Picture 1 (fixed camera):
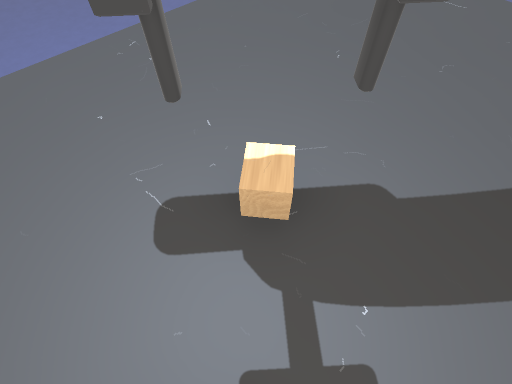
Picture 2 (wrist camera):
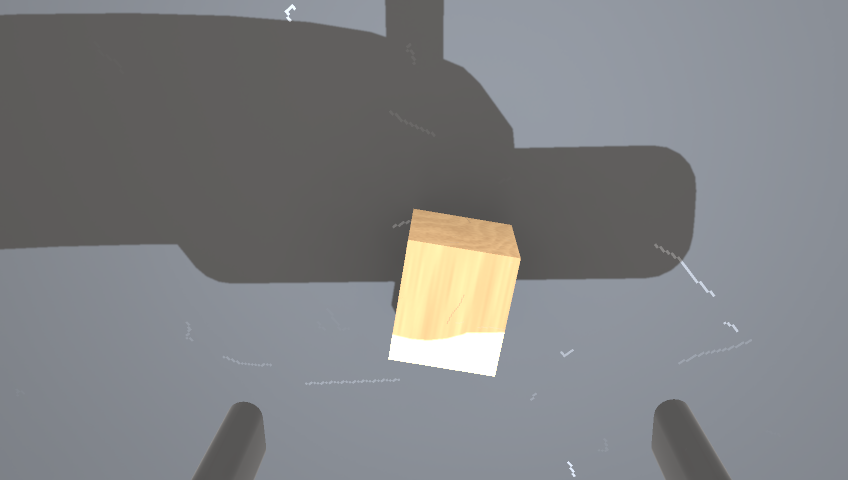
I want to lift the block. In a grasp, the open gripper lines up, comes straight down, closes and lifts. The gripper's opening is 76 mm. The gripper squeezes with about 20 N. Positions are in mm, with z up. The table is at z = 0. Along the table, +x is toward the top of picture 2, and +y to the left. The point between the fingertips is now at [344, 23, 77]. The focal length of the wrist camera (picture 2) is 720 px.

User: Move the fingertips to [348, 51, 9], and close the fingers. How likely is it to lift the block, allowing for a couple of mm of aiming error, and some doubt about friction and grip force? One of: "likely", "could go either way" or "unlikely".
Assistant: unlikely

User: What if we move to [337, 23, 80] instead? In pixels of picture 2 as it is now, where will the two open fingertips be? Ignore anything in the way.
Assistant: [264, 469] and [652, 469]

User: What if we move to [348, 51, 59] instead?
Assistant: [160, 364] and [503, 361]

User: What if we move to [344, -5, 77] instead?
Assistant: [407, 432] and [798, 430]
